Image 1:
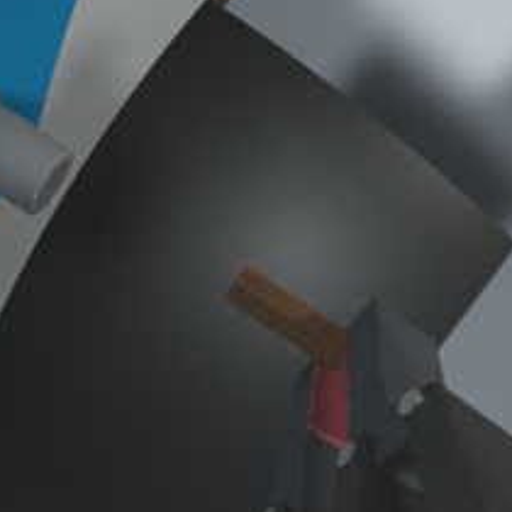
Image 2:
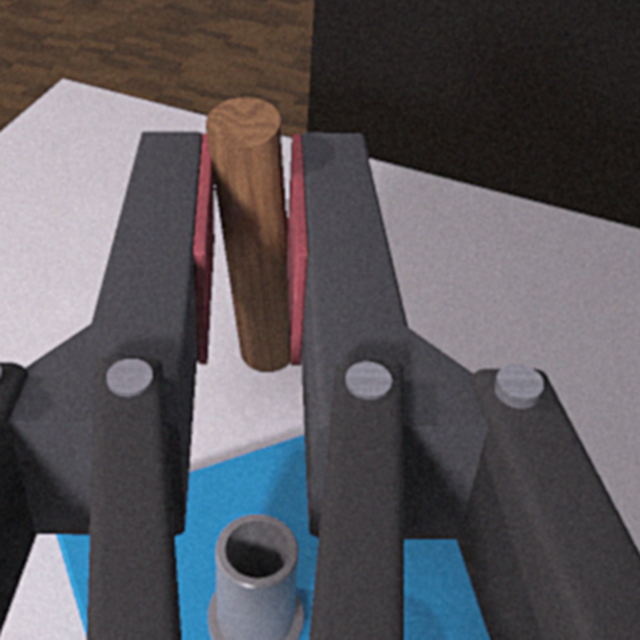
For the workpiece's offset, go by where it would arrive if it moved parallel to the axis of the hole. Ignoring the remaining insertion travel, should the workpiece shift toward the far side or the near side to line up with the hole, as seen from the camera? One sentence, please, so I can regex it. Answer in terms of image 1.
It should shift toward the near side.

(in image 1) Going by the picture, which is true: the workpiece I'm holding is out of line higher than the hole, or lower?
higher

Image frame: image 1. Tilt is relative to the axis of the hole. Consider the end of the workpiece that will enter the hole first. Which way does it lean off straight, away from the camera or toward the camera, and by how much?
Away from the camera, 10°
